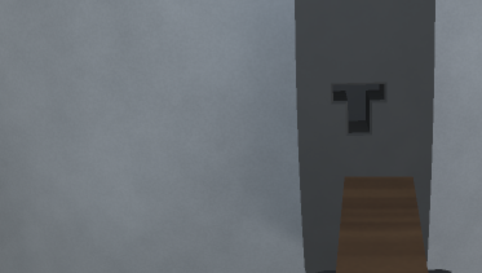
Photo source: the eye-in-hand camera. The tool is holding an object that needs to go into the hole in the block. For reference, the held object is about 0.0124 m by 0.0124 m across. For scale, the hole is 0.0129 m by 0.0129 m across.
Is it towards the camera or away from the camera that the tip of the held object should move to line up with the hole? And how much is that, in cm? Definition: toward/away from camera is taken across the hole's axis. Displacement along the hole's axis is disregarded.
Towards, 0.77 cm
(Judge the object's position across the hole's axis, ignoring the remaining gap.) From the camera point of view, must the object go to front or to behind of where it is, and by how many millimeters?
To front, 7.7 mm
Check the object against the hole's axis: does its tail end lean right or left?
Left
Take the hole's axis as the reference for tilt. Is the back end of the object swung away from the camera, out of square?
Yes
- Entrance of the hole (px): (359, 109)
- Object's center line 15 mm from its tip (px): (379, 254)
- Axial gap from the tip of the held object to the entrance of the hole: 3.62 cm
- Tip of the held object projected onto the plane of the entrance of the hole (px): (360, 138)
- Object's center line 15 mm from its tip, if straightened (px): (390, 246)
